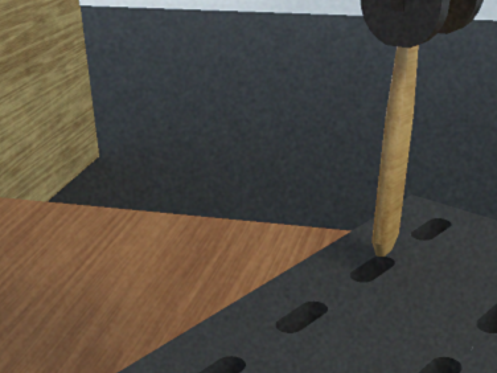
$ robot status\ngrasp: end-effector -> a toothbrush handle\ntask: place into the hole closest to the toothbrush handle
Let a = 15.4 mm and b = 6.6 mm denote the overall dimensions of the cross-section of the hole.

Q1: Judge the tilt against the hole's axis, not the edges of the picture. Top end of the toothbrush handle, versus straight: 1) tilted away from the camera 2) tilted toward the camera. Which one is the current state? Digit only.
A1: 1

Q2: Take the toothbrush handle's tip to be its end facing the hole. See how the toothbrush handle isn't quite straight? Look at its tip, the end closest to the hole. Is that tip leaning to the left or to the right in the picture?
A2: Left

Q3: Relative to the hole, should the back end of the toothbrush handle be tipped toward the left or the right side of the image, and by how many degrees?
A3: Toward the left side, 3.4 degrees

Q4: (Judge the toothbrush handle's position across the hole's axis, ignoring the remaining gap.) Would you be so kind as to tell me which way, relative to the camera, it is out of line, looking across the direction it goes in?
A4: Away from the camera

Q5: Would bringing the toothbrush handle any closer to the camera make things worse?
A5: No

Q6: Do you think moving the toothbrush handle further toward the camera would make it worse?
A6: No

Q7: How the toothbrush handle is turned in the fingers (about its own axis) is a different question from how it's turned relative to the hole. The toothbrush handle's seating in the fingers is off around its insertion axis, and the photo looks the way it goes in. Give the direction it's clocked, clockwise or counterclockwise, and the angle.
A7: counterclockwise, 14.1°

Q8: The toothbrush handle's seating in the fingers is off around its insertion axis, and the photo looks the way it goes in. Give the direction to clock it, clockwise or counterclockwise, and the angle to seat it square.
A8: clockwise, 14.1°

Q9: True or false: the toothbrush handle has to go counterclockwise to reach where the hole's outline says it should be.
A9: False.

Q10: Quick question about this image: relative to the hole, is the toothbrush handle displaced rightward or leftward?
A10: It's displaced rightward.
